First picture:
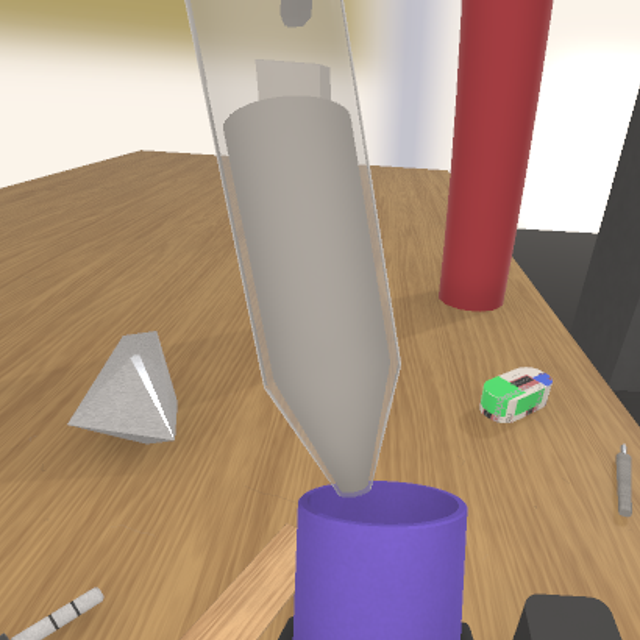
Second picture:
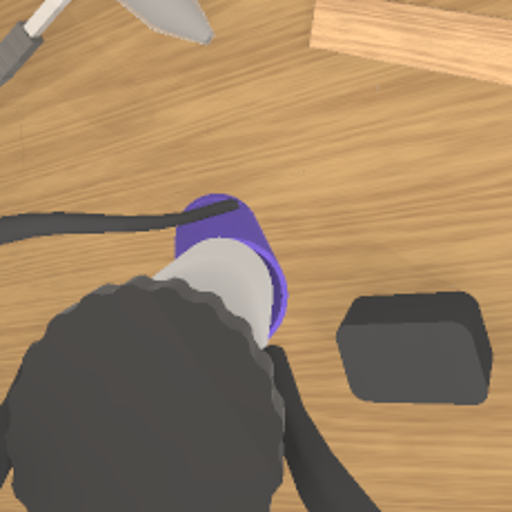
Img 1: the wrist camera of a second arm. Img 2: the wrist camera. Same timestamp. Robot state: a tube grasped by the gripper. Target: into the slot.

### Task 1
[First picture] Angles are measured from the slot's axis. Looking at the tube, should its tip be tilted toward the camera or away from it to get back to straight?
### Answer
toward
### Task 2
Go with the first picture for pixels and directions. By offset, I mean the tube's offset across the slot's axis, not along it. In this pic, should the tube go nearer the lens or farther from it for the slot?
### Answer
Nearer
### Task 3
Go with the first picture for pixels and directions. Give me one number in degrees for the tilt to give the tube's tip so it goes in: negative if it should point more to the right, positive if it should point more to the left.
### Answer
+11.9°
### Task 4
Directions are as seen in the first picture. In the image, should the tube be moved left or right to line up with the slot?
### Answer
Right
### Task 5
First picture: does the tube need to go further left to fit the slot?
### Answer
no
